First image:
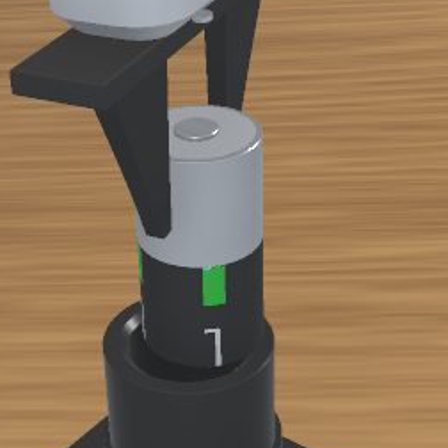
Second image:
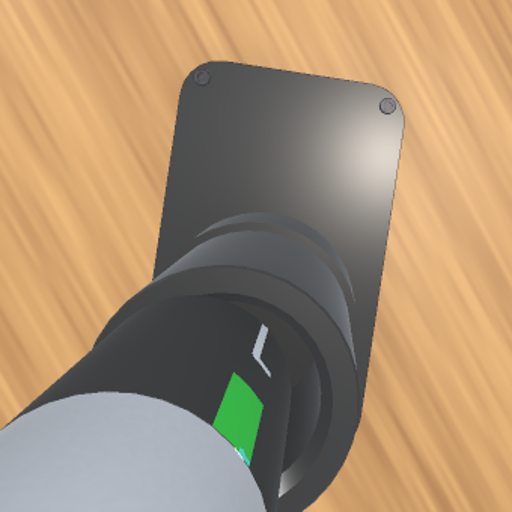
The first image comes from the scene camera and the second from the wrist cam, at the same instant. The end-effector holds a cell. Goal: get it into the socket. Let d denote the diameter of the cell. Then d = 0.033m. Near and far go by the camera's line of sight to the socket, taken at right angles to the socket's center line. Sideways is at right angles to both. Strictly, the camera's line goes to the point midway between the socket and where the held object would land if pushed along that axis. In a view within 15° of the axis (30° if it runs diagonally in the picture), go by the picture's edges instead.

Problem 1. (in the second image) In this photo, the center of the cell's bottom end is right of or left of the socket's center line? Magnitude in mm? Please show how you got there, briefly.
Tip at (192,392), socket at (221,404)
Gap along the axis ≈ 0.2 mm
Pushed straight in, it lands at (192,392)
Its miss has a component of 30.9 px left
Scale that way ≈ 5.97 px/mm
Offset = 30.9 / 5.97 = 5.2 mm
Final answer: left, 5.2 mm
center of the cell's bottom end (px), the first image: (203,330)
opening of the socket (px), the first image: (188,338)
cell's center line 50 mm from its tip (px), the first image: (197,170)
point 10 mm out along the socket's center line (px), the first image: (186,307)
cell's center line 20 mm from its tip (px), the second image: (147,476)
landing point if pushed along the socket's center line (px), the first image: (203,331)
